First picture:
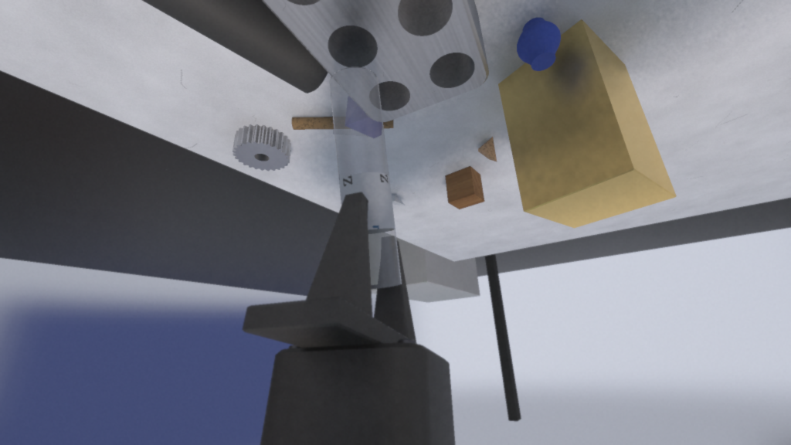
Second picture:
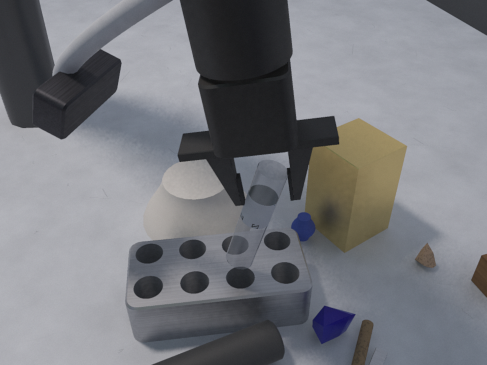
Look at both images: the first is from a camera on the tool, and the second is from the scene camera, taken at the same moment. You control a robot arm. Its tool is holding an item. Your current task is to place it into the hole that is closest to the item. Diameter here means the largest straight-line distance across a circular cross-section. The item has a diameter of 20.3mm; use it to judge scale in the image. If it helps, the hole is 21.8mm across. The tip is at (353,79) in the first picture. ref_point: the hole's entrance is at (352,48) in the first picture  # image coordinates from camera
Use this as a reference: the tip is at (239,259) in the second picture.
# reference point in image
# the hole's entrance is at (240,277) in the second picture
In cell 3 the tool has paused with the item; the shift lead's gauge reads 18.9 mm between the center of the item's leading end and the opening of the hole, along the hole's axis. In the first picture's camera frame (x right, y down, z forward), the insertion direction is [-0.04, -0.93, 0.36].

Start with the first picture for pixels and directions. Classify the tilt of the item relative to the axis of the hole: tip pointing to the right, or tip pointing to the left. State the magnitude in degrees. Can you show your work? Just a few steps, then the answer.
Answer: Tip at (353,79)
50 mm back along its center line: (366,196)
If it were straight, that would be at (353,186)
The difference has a component of 13.8 px to the right
At about 2.63 px/mm, that's 13.8 / 2.63 = 5.2 mm
Its tail end leans asin(5.2 / 50) = 6° that way, so its tip points to the left
Final answer: 6 deg left
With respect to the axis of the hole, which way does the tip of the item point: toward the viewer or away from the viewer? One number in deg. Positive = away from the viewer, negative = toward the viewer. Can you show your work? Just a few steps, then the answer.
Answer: If it were straight, the item would be seen about 45° from end-on
It's seen about 60° from end-on
Its tail end leans 60 - 45 = 15° away from the viewer, so its tip points toward the viewer
Final answer: -15
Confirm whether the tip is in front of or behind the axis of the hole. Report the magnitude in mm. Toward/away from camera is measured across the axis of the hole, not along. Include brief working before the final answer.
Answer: The first picture: tip at (353,79), hole at (352,48)
The second picture: tip at (239,259), hole at (240,277)
Let g be the gap along the axis, d the offset away from the first picture's camera, and s the offset to the right in the first picture
s ≈ 0.4 mm
In the first picture it looks 11.6 mm out along the axis: 0.65 g + 0.76 d = 11.6
In the second picture it looks 13.0 mm out along the axis: 0.65 g - 0.36 d + 0.67 s = 13.0
Solving: g = 19.0 mm, d = -1.0 mm
Final answer: 1.0 mm in front
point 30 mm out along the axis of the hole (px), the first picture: (352,102)
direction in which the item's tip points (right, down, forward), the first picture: [-0.11, -0.99, 0.11]
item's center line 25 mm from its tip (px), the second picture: (248,236)
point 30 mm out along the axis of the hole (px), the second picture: (239,249)
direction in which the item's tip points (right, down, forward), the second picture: [-0.25, 0.75, 0.61]
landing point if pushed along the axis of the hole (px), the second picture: (239,276)
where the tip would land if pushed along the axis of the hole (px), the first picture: (353,46)
